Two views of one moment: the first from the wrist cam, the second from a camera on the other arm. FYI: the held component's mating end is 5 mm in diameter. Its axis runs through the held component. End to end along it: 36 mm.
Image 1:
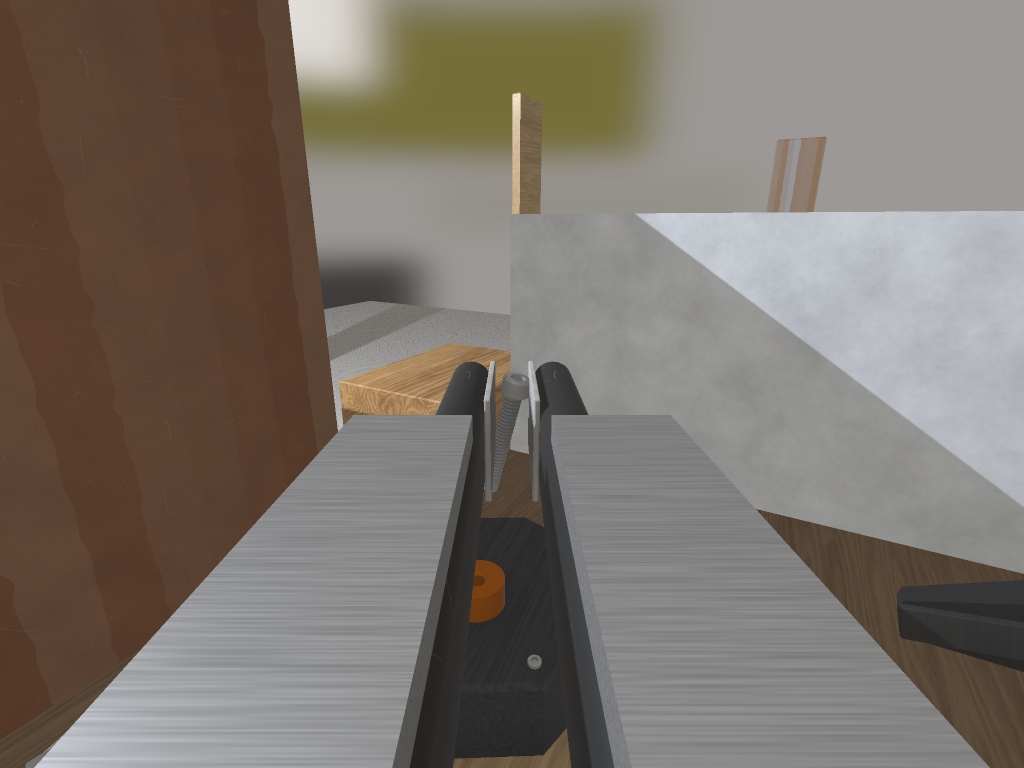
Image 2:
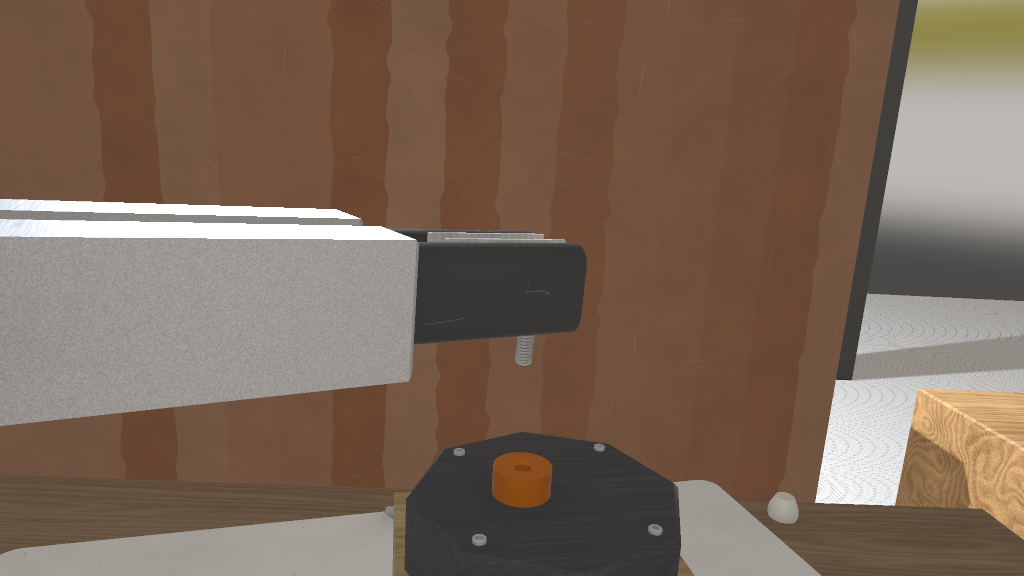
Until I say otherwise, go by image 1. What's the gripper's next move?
Swing the held component's back end 13 degrees to the left and 7 degrees further from the camera, pivoting on its leading end. Move the held component 4.5 mm to the left and 5.6 mm further from the camera. Then guide it straight in.
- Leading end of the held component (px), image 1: (489, 487)
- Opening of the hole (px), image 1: (476, 578)
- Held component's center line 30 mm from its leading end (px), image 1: (513, 396)
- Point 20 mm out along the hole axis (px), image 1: (475, 524)
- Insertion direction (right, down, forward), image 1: [0.00, 0.95, 0.31]
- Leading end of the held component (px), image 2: (523, 361)
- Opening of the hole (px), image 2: (522, 465)
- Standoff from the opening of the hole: 36.3 mm
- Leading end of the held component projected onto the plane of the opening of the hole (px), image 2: (516, 475)
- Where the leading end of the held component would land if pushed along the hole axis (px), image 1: (490, 589)

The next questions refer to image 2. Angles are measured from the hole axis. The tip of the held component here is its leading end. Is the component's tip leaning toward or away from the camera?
It's leaning away from the camera.

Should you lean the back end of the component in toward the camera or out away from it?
away

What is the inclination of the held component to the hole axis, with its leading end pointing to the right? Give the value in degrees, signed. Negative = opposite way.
-2
